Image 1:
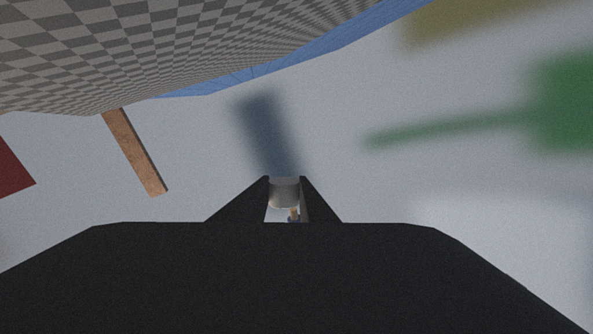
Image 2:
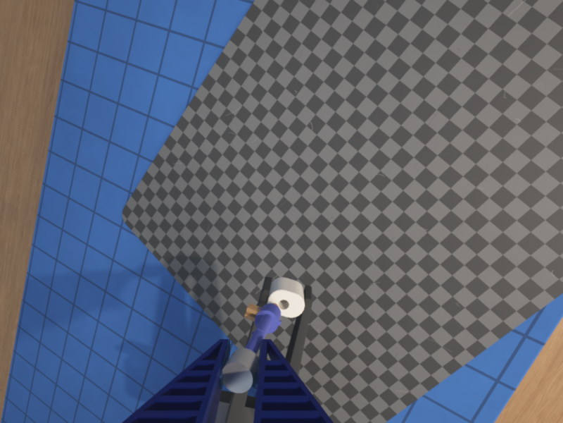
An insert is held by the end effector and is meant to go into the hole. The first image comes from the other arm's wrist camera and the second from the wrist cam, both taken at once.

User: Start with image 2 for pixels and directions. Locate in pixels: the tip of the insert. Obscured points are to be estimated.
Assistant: (274, 307)
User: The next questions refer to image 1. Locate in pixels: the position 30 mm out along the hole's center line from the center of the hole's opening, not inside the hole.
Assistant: (285, 243)
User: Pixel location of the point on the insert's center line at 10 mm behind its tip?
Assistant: (295, 221)
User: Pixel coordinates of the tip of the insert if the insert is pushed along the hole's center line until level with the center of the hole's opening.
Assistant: (293, 204)
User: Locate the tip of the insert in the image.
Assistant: (292, 209)
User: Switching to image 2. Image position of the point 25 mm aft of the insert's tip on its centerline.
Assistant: (262, 329)
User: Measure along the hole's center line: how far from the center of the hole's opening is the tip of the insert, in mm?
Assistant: 3 mm
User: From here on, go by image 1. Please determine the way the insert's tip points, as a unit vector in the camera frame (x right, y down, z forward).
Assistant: [-0.15, -0.92, -0.37]
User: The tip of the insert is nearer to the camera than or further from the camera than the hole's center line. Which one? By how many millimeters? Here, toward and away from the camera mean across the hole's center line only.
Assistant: 1 mm nearer
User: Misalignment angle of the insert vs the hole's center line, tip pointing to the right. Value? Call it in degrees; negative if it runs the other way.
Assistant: -10
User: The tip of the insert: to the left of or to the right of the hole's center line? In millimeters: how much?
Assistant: 5 mm right
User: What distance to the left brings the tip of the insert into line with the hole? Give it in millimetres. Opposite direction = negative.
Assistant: 5
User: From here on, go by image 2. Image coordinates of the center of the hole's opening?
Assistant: (283, 304)
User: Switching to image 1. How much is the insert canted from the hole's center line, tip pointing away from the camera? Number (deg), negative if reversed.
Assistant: -4
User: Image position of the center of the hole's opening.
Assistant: (285, 203)
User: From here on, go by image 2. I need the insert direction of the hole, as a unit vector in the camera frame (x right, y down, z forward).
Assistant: [0.03, -0.23, 0.97]
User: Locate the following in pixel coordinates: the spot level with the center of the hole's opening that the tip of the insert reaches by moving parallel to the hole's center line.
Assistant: (274, 304)
